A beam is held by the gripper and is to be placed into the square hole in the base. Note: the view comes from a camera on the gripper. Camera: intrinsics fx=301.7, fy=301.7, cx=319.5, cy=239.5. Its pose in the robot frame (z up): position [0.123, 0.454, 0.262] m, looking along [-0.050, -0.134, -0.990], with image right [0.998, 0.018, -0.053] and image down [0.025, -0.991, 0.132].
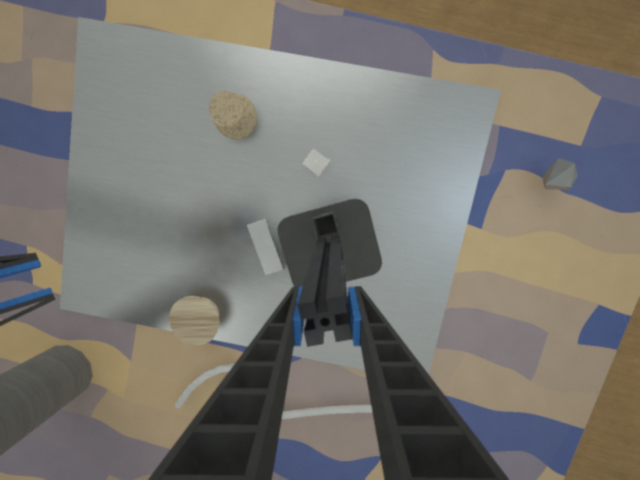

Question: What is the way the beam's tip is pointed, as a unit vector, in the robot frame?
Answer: [0.00, 0.05, -1.00]
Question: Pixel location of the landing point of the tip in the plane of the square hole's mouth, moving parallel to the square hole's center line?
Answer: (330, 243)
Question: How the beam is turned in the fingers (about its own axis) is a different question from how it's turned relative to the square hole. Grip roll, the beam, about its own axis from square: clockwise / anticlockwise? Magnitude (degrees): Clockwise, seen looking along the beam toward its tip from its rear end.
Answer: Anticlockwise, 11 degrees
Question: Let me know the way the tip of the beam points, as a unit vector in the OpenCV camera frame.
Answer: [0.05, -0.19, 0.98]
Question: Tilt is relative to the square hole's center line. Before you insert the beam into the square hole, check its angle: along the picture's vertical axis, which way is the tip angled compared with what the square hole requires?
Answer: Up
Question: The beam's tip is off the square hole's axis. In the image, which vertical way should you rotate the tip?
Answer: Down
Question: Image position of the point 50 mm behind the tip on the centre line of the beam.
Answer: (329, 266)
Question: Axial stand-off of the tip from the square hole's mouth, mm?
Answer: Unclear from nearly end-on: roughly 10 to 34 mm. A side view would settle it.
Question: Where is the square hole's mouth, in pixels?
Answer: (325, 226)
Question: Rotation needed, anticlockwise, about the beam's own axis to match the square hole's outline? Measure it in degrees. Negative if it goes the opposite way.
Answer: 4
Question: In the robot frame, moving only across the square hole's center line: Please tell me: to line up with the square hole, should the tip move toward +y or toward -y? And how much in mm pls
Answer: +y, 12.5 mm
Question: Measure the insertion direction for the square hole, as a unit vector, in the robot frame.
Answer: [0.00, 0.00, -1.00]
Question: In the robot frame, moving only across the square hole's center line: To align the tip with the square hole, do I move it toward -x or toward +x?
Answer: -x
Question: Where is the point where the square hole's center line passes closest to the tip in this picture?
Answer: (324, 228)
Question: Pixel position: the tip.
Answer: (330, 246)
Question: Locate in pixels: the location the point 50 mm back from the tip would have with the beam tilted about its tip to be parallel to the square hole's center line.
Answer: (328, 261)
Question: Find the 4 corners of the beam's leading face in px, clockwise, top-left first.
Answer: (317, 238), (339, 234), (343, 255), (322, 259)
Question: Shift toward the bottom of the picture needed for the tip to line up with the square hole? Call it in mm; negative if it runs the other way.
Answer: -12.6
